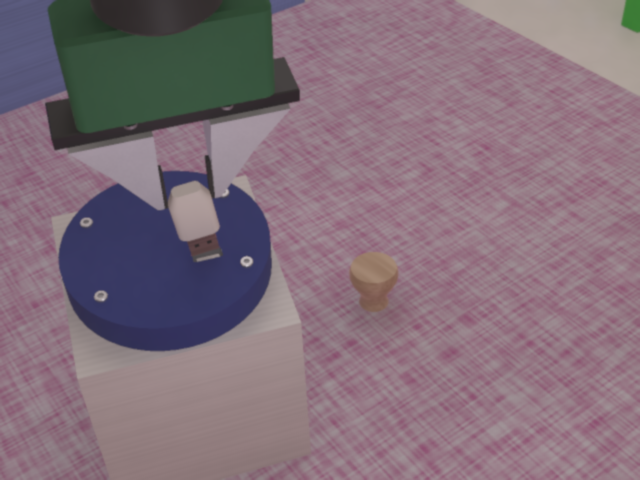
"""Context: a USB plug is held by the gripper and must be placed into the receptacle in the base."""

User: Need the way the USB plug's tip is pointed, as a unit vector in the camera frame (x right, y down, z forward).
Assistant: [0.11, 0.64, 0.76]
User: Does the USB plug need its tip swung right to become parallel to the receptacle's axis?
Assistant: No
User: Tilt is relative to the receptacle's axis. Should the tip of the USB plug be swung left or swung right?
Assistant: It should be swung left.
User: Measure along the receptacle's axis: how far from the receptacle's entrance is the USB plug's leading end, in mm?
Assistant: 2.5 mm
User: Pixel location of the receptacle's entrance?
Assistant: [207, 254]
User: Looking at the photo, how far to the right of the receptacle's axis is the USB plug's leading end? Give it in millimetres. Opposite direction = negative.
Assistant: -0.7
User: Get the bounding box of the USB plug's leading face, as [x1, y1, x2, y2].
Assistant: [189, 240, 219, 256]
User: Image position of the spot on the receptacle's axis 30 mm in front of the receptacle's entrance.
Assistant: [200, 204]
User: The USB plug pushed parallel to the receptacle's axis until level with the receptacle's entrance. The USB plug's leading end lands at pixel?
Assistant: [205, 252]
